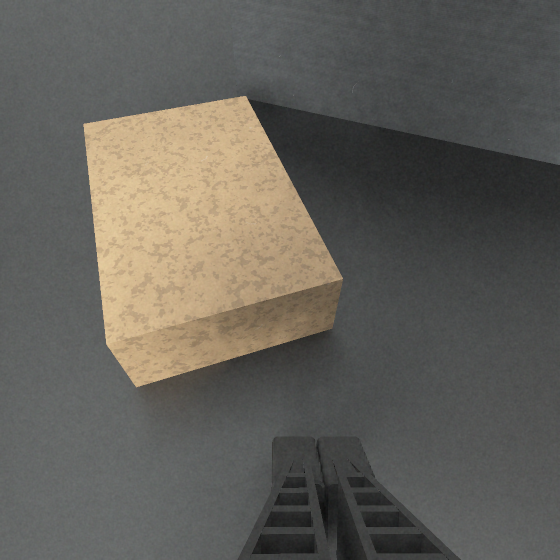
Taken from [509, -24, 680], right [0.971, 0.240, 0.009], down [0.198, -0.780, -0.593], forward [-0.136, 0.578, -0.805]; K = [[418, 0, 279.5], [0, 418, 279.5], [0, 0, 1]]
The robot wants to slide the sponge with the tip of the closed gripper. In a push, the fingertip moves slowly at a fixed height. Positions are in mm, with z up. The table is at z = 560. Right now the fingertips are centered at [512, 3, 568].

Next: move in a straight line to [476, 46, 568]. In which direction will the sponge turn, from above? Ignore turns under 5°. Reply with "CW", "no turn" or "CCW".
no turn

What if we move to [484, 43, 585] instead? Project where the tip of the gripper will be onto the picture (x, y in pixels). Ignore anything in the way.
[248, 276]
